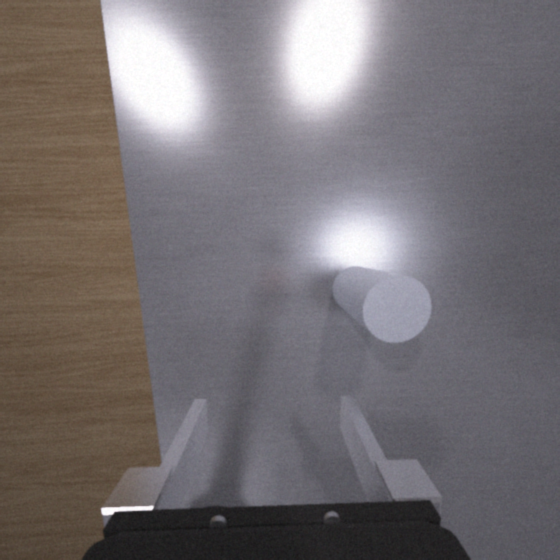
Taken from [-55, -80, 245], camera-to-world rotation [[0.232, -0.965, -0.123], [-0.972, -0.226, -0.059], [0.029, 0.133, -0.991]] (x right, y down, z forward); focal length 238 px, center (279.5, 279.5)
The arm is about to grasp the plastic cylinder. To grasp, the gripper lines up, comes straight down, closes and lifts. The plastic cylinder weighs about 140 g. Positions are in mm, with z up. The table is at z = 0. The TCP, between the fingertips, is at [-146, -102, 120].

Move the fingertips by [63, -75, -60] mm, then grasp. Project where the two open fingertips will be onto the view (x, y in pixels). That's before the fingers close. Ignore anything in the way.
[335, 310] and [428, 309]

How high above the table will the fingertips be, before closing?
61 mm

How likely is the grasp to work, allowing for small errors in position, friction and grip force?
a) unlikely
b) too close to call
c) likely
c
